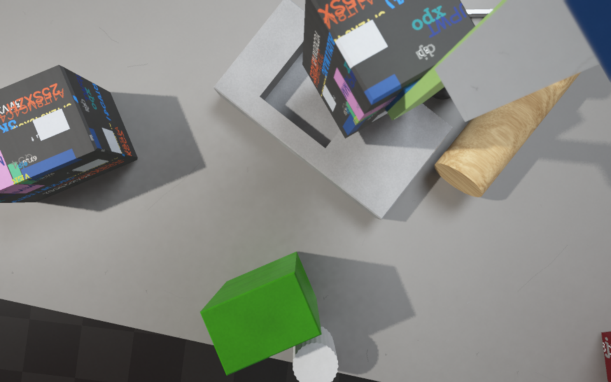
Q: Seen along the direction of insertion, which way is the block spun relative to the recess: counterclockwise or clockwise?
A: It's spun clockwise.

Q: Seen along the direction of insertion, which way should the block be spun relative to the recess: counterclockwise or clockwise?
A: It should be spun counterclockwise.

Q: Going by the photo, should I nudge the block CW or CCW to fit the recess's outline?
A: Nudge it 22° CCW.

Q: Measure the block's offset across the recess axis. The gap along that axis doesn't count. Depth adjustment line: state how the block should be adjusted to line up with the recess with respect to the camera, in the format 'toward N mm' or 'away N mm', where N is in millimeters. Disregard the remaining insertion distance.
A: toward 7.0 mm

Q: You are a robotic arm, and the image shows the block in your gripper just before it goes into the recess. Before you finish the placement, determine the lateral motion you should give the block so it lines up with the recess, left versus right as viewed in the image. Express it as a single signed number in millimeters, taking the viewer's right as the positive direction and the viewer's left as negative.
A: -17.5 mm

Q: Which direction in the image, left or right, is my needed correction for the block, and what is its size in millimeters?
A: Left, 17.5 mm
